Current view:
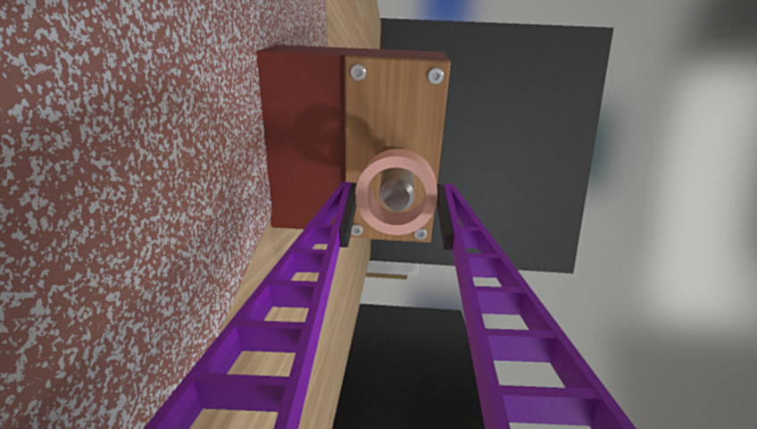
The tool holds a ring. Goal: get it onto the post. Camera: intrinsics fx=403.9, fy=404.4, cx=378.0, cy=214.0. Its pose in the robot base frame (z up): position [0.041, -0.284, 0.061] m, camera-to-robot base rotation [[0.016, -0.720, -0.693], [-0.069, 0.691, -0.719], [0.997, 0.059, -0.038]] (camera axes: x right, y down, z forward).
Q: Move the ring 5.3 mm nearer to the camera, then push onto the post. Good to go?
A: Not yet. That move goes the wrong way. Tilt the ring's back end 3° to the right and 7° further from the camera, pivoting on its leading end. Move the ring 5.3 mm further from the camera. Then push it straight on.

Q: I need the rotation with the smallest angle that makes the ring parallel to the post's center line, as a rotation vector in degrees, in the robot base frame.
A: [3, -1, 7]

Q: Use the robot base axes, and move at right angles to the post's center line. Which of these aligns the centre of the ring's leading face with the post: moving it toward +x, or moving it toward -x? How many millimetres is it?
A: -x, 5.1 mm

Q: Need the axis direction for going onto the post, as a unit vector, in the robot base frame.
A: [-0.28, -0.96, 0.00]
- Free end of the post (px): (396, 197)
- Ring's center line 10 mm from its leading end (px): (396, 194)
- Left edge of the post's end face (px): (383, 196)
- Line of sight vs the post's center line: 25°
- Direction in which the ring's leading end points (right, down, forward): [0.10, -0.34, 0.94]
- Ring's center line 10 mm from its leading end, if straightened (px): (397, 198)
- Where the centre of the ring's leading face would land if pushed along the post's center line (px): (398, 184)
